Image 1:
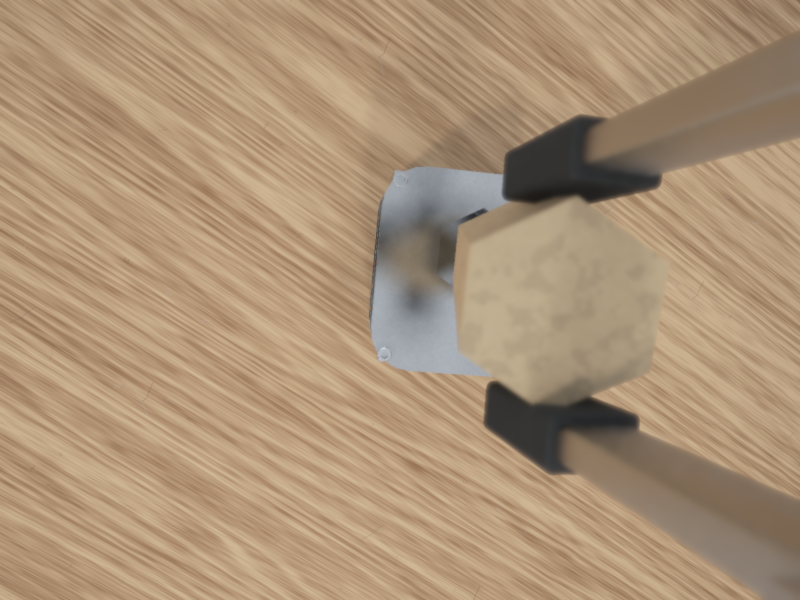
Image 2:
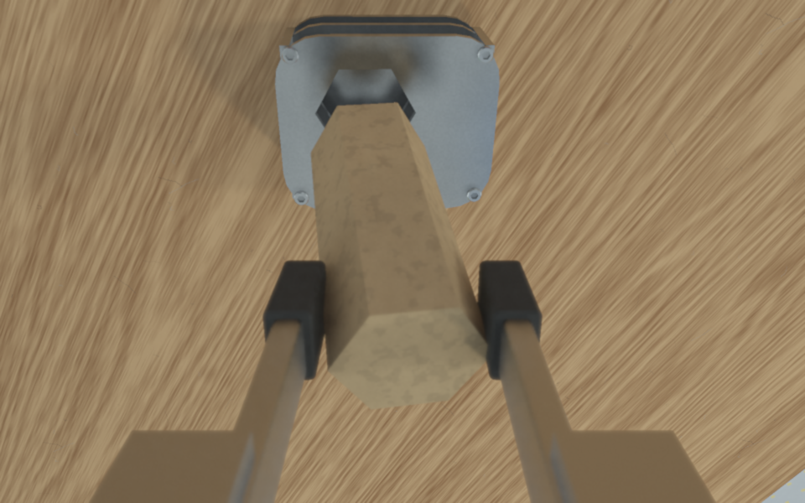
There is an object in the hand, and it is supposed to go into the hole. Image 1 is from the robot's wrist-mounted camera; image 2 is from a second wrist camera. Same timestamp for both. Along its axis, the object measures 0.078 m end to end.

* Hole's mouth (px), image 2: [365, 113]
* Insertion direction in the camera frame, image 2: [-0.07, -0.52, 0.85]
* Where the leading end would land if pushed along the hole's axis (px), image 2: [366, 113]
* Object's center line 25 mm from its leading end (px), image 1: [514, 267]
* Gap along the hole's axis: 30.8 mm
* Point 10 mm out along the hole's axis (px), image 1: [486, 255]
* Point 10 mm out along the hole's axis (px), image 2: [366, 123]
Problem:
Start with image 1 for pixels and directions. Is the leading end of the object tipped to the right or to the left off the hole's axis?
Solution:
Right
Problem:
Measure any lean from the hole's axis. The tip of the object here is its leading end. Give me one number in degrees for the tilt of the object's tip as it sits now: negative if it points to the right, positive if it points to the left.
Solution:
-10°
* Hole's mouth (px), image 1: [478, 254]
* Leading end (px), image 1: [503, 257]
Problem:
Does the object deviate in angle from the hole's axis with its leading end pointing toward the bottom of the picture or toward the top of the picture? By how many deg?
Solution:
Up, 4 deg
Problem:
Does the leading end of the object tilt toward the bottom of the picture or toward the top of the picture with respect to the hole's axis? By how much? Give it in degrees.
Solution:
Up, 4 deg
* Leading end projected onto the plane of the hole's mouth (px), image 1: [479, 255]
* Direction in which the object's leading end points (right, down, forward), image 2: [-0.15, -0.65, 0.74]
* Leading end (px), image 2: [368, 149]
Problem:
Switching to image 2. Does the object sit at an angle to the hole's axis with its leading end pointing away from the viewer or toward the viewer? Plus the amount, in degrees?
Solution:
Toward, 10 deg
